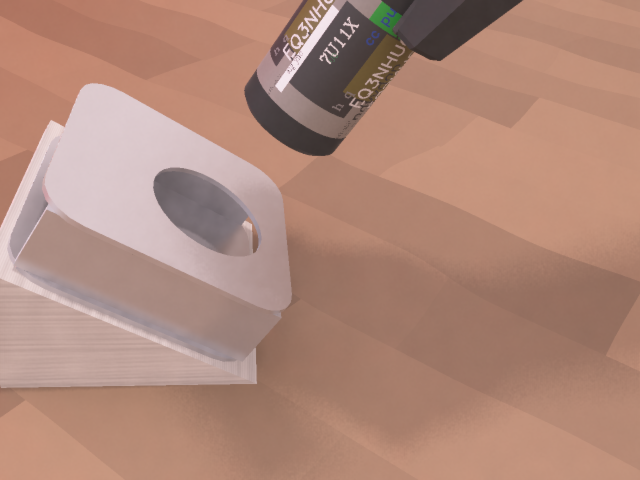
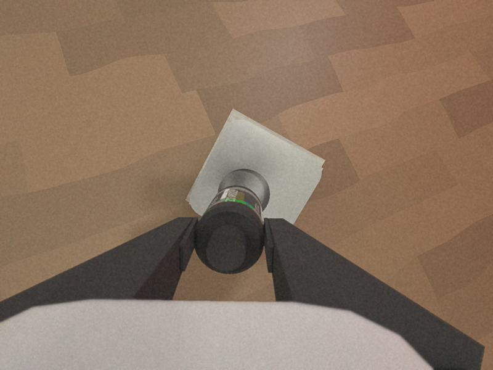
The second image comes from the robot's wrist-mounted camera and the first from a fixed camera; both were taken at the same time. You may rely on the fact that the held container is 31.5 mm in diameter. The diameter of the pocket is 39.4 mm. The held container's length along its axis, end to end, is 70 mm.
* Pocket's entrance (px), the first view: (209, 210)
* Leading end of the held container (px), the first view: (287, 122)
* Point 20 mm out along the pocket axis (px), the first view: (243, 164)
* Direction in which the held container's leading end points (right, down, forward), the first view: [-0.57, 0.66, 0.48]
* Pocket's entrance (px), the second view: (243, 194)
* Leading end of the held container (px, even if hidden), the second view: (236, 209)
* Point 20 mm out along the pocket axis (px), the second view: (243, 201)
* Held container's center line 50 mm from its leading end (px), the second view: (229, 236)
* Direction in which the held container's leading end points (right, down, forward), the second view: [0.03, -0.16, 0.99]
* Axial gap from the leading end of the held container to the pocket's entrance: 40.6 mm
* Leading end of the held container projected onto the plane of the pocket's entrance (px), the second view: (238, 194)
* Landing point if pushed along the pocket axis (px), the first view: (214, 220)
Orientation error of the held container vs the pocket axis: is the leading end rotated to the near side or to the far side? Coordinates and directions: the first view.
Far side
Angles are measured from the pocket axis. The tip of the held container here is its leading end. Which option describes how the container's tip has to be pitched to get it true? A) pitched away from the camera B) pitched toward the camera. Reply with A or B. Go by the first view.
B
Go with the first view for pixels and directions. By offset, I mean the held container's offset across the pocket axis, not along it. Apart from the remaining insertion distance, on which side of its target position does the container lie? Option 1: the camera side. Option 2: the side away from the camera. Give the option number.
1
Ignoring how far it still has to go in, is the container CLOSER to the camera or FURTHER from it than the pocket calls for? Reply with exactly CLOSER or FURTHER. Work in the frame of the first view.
CLOSER
